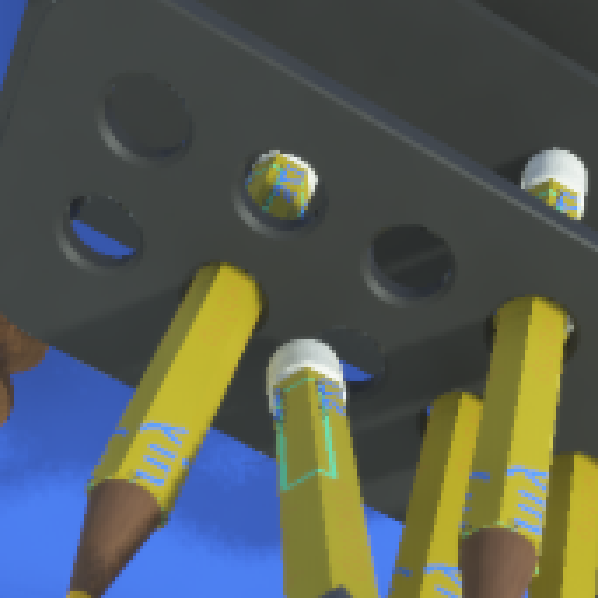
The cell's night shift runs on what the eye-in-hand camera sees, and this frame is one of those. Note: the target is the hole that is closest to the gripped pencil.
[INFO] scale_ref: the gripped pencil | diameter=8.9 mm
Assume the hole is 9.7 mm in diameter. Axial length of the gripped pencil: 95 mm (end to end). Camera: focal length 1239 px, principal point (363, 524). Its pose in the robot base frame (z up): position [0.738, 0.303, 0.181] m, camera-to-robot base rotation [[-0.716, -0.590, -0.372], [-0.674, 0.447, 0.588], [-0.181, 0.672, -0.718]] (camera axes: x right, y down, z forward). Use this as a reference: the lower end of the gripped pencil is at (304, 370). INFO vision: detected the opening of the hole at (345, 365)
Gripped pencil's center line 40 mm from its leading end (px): (322, 532)
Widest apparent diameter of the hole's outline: 77 px
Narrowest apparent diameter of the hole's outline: 62 px
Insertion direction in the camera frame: [0.18, -0.67, 0.72]
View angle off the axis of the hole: 37°
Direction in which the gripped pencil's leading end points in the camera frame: [-0.08, -0.48, 0.87]
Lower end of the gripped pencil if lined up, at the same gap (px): (337, 389)
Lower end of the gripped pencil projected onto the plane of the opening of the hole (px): (313, 346)
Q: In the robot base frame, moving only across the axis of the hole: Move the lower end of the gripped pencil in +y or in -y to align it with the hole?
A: -y
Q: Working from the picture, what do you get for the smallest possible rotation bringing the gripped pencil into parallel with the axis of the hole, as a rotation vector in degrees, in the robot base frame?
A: [-21, 1, 0]
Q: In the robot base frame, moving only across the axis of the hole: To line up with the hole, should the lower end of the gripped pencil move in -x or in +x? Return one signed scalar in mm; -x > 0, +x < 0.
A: 5
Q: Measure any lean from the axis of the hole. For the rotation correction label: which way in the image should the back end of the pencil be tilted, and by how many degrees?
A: Left, 10°
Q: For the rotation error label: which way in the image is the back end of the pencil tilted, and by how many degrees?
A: Right, 10°
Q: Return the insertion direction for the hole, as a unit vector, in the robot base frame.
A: [0.00, 0.00, -1.00]
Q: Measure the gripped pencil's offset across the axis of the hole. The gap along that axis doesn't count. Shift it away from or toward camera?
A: Away
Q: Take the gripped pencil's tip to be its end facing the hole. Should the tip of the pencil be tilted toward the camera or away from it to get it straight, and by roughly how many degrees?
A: Toward the camera, 18°
